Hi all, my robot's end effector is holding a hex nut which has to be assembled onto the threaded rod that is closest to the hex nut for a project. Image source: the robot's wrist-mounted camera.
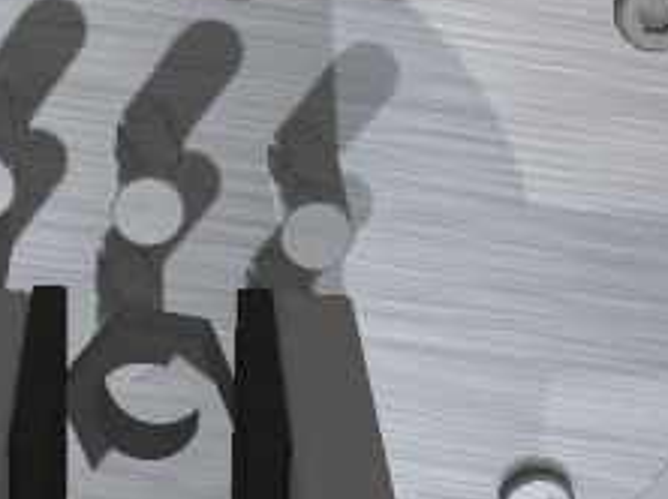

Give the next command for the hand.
Tilt the hex nut's tail end 7° right, pivoting on its leading end. Move the hex nut 0.7 mm left. Then slide it straight on.

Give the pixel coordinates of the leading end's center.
[156, 376]

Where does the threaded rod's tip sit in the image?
[148, 212]

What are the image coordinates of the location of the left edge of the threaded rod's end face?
[110, 211]

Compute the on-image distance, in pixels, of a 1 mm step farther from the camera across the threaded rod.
12.0

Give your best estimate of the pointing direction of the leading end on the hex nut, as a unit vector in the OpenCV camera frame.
[0.14, -0.34, 0.93]

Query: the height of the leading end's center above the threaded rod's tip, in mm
29.1

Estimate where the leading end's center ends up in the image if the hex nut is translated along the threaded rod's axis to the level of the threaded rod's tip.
[157, 215]

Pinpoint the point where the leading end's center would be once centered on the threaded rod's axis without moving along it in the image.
[144, 372]
